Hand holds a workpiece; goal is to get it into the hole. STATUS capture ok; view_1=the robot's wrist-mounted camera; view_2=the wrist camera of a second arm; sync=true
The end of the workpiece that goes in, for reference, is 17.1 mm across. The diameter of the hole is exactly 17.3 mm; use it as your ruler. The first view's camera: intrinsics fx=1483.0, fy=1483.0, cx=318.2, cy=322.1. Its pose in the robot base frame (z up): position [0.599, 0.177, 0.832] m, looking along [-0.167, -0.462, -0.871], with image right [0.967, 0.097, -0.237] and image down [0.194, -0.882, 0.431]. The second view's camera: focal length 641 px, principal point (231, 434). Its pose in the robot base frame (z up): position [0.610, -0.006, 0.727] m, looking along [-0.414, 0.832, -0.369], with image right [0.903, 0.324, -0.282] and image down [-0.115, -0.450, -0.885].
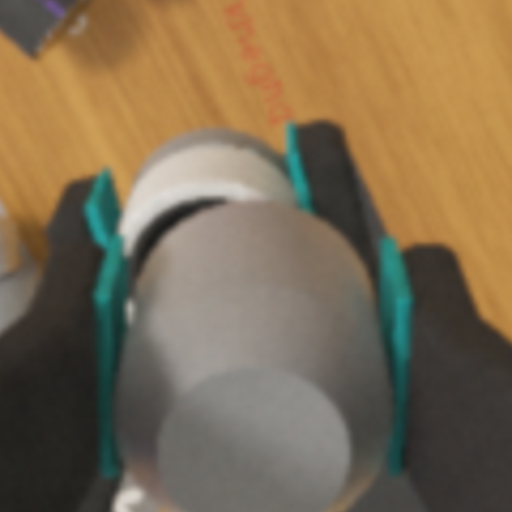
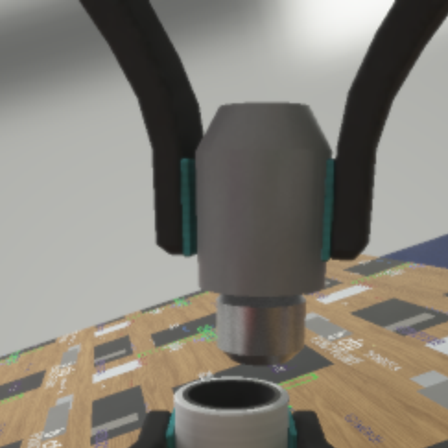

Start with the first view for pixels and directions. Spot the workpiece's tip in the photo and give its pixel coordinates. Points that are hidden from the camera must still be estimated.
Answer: (254, 268)
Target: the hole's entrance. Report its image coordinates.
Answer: (212, 278)
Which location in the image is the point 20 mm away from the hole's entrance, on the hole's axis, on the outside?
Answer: (206, 348)
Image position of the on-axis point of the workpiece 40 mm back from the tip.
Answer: (253, 432)
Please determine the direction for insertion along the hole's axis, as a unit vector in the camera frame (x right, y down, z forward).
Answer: [-0.04, -0.37, 0.93]
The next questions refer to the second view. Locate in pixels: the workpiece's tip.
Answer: (260, 357)
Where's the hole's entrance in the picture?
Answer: (231, 393)
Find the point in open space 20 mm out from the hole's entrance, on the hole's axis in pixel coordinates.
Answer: (231, 291)
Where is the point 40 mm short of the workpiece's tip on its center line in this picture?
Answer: (264, 133)
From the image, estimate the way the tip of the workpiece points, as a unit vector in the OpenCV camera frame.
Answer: [0.00, 0.93, 0.38]
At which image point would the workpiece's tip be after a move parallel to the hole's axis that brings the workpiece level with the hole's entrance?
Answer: (259, 389)
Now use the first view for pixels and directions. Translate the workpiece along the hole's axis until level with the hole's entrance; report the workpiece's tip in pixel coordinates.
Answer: (254, 247)
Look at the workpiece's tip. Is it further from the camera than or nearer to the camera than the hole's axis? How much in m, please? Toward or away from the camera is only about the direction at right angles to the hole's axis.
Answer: Nearer, 0.004 m
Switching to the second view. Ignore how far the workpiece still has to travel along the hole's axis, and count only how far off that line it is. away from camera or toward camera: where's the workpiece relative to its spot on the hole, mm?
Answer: away from camera, 3 mm
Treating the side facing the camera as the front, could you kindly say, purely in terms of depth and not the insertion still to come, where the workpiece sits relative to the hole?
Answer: Behind it
